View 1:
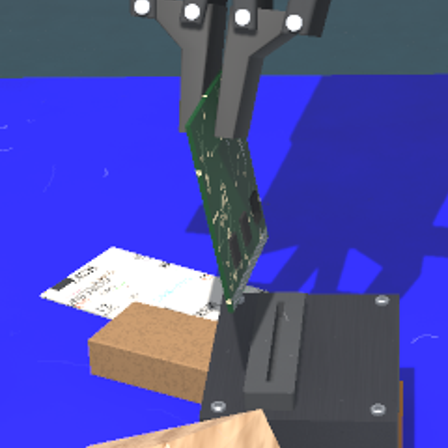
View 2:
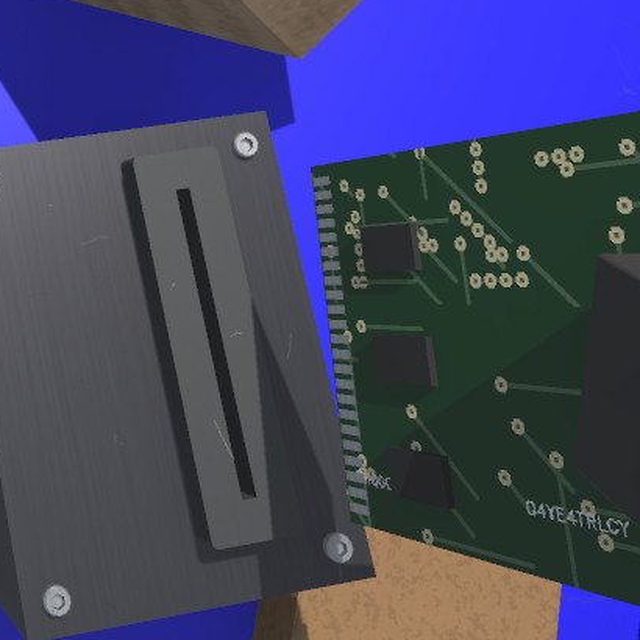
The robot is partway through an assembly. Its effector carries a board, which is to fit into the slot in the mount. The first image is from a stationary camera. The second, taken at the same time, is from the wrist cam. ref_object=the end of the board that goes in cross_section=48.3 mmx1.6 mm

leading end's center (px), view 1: (249, 274)
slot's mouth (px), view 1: (275, 340)
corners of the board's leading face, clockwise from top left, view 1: (263, 238), (268, 237), (234, 312), (229, 312)
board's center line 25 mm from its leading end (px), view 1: (233, 201)
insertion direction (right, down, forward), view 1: [0.08, 0.89, 0.45]
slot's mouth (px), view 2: (215, 339)
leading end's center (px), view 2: (333, 337)
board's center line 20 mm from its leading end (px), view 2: (442, 343)
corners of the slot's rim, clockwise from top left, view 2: (175, 189), (189, 187), (256, 497), (242, 500)
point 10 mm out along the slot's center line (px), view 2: (242, 342)
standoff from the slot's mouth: 24 mm
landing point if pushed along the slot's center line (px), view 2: (256, 329)
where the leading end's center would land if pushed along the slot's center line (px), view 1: (252, 340)
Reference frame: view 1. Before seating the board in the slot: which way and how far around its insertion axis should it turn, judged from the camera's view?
counterclockwise 8°
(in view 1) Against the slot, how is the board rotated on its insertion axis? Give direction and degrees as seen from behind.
Clockwise 8°
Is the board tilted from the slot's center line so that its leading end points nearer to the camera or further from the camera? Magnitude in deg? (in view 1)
1° nearer
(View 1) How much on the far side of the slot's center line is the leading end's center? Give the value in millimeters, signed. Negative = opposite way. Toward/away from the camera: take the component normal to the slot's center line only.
0
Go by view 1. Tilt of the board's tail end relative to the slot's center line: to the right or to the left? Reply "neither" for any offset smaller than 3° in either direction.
left
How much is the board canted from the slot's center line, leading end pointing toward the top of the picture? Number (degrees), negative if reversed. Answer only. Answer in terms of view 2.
-2
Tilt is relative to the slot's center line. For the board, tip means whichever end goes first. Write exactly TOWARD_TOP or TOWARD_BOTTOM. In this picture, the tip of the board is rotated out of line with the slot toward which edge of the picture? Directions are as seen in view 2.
TOWARD_BOTTOM
